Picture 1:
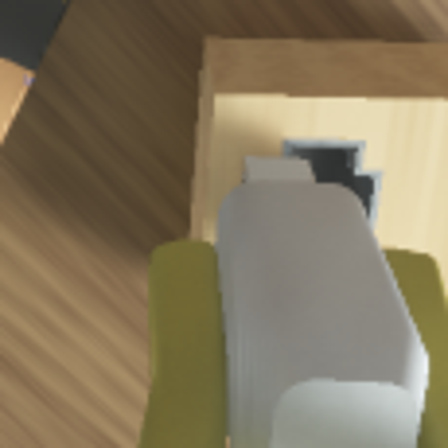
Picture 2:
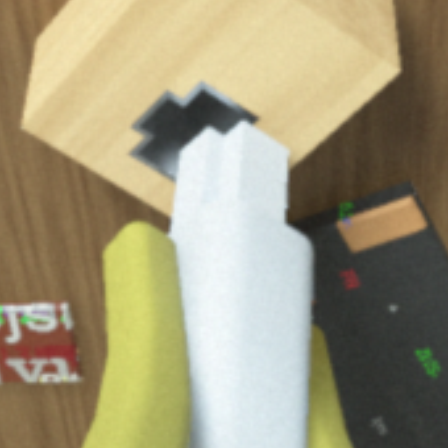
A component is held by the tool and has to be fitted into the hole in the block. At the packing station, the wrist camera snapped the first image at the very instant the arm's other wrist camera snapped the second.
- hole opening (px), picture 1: (318, 198)
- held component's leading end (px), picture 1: (269, 209)
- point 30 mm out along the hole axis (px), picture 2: (183, 324)
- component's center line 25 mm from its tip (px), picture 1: (297, 306)
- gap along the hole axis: 1.3 mm
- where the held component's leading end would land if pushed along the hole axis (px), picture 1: (268, 204)
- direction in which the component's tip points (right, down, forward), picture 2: [0.16, -0.78, 0.60]
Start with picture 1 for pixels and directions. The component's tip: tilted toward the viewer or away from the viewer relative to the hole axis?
away
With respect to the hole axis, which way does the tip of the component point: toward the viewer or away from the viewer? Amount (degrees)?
away, 4.4°
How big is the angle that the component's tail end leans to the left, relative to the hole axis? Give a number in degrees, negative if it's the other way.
-1.1
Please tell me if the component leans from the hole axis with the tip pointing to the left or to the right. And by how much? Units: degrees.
left, 1.1°
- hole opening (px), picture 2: (193, 136)
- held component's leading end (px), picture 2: (232, 161)
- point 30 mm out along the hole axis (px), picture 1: (360, 339)
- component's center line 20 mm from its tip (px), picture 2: (220, 291)
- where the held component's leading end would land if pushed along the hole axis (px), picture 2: (232, 154)
